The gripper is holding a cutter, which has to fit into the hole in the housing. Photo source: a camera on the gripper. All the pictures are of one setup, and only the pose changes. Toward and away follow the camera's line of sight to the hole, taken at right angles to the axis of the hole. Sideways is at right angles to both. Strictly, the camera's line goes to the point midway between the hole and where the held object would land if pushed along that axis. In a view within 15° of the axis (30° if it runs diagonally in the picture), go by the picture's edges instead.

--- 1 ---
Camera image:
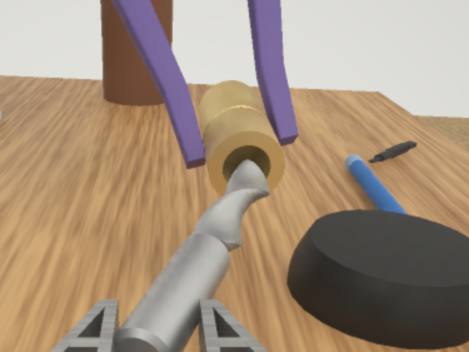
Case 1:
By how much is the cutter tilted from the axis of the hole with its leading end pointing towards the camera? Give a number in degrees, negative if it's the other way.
-10

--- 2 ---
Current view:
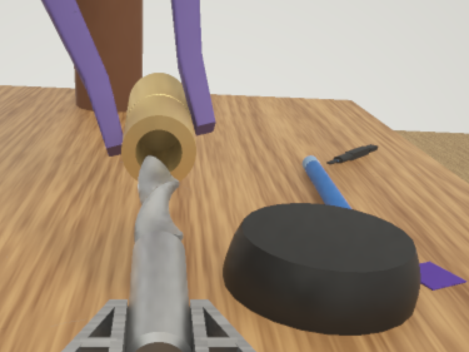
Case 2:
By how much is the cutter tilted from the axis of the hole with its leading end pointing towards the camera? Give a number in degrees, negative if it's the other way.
0

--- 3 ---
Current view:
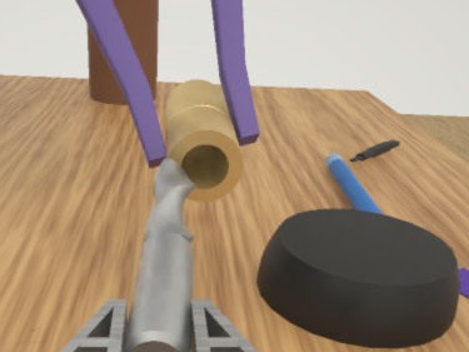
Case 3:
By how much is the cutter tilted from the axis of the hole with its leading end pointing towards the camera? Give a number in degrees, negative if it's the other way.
-3

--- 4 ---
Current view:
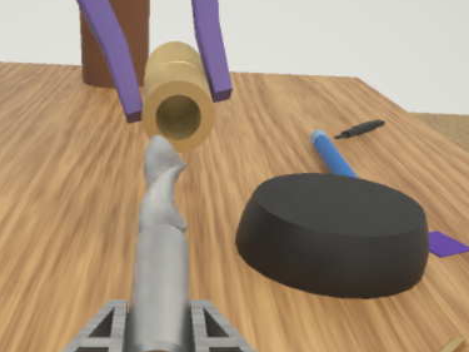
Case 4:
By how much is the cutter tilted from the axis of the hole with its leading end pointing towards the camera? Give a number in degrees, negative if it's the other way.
4

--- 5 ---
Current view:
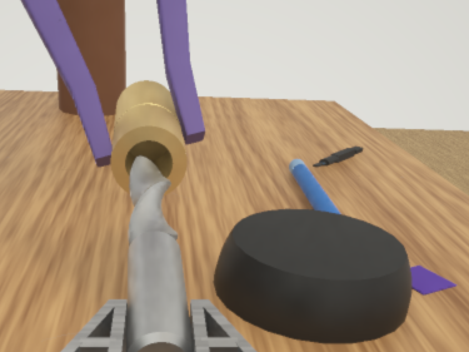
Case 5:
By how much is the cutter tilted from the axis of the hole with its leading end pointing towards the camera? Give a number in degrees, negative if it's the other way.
0

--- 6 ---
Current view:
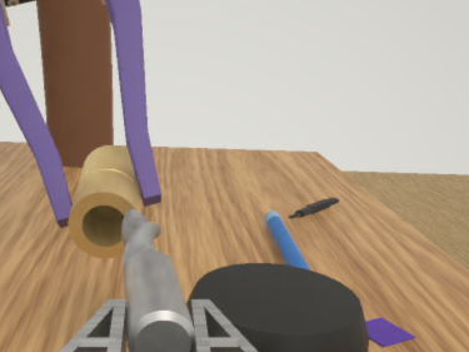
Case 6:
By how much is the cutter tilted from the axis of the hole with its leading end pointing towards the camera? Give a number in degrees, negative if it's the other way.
-10

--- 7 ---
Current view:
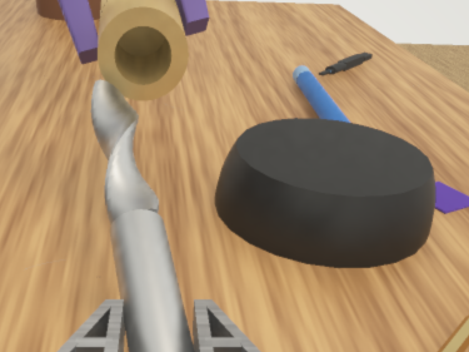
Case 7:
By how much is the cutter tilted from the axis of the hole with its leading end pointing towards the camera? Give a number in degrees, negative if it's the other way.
13

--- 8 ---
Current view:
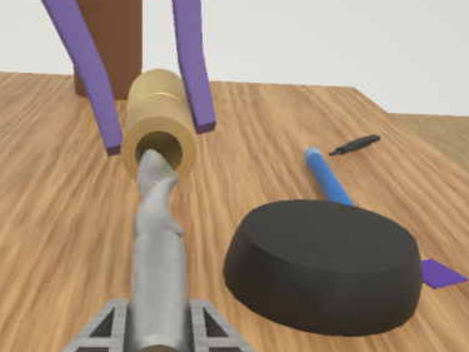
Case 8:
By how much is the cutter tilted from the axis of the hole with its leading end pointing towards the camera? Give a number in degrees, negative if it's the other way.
0
